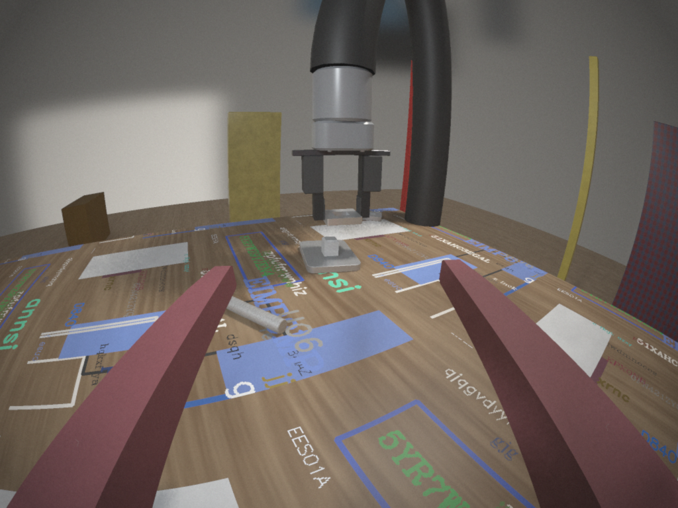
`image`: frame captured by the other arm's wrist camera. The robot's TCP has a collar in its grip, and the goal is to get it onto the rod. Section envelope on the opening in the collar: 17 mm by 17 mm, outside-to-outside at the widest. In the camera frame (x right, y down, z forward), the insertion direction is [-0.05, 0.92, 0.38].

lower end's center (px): [340, 220]
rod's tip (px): [330, 238]
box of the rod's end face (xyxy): [323, 236, 336, 240]
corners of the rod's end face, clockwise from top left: [323, 236], [334, 236], [336, 239], [325, 240]
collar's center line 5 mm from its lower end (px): [340, 215]
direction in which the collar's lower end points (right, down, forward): [-0.01, 0.92, 0.39]
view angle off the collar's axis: 73.8°
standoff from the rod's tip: 18 mm
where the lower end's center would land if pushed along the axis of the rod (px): [339, 235]
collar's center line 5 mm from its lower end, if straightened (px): [340, 215]
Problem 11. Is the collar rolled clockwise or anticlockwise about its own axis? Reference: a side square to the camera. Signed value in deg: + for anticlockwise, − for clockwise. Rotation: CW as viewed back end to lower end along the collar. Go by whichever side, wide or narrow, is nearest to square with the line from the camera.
+13.2
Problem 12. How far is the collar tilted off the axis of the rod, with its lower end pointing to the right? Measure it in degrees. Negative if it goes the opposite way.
+2.4
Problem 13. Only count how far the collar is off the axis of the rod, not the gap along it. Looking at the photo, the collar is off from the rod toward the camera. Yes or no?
No
